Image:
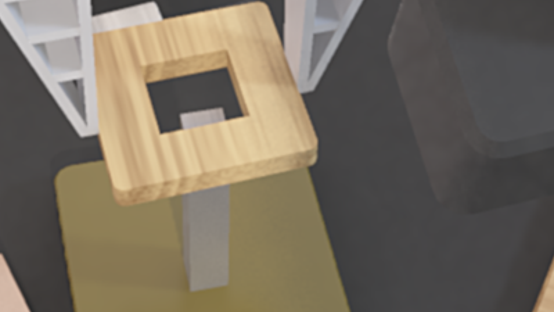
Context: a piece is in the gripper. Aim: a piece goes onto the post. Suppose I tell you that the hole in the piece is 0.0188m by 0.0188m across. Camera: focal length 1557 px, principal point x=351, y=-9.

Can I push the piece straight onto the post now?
Not yet. Roll the piece 3 deg clockwise, as seen from its tail end. Then slide it straight on.
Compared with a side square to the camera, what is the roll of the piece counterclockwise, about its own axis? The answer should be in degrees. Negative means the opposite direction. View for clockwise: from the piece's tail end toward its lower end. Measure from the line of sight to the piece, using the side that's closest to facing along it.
12
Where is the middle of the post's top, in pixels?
x=205, y=127
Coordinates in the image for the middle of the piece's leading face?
x=194, y=108
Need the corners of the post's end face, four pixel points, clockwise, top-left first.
x=180, y=114, x=221, y=108, x=230, y=140, x=188, y=147
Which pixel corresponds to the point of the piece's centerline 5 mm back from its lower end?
x=194, y=93
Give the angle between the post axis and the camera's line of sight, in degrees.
38 deg
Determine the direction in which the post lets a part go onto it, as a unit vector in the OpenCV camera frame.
[-0.07, 0.69, 0.72]
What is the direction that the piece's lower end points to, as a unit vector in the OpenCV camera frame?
[-0.05, 0.68, 0.73]
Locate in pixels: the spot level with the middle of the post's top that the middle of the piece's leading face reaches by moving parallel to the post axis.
x=194, y=114
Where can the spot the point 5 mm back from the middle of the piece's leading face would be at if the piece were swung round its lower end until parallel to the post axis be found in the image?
x=194, y=92
